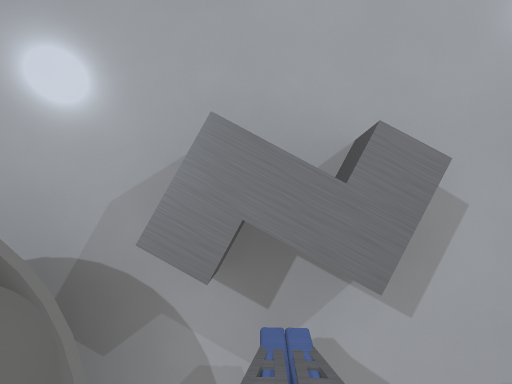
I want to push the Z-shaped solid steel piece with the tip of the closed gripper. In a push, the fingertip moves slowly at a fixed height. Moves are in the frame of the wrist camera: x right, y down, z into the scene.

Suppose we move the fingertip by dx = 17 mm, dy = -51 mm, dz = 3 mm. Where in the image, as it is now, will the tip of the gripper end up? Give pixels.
[329, 204]

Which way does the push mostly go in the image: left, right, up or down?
up

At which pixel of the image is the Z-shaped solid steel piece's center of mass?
[290, 203]

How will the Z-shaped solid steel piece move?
It slides, and turns counterclockwise by about 30° (seen from above).
